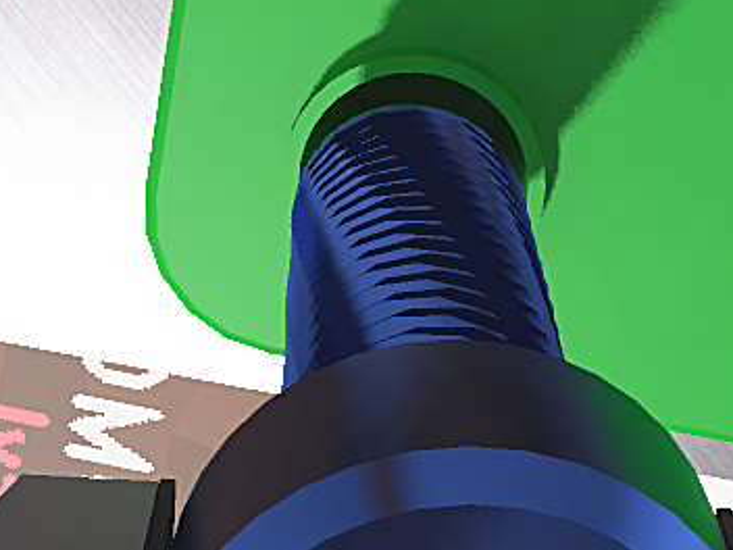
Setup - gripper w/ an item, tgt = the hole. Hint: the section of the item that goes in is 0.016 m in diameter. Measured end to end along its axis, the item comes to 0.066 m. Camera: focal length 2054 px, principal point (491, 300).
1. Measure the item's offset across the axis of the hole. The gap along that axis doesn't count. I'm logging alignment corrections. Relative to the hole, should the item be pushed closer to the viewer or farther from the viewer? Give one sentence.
It should be pushed farther from the viewer.
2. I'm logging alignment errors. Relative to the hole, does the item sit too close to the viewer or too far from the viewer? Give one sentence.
It sits too close to the viewer.
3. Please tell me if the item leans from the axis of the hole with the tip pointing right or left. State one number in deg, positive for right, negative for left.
-5
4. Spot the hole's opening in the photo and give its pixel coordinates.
(413, 183)
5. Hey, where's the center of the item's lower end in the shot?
(407, 209)
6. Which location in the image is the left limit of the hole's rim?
(300, 164)
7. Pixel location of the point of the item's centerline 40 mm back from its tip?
(433, 463)
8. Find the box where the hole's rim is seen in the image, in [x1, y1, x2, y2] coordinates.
[299, 72, 527, 290]
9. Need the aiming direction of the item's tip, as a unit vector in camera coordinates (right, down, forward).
[-0.07, -0.36, 0.93]
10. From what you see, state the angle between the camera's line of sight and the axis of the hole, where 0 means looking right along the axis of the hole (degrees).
18°
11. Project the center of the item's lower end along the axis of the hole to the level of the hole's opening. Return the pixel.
(413, 172)
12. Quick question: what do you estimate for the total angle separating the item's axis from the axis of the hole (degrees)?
5°
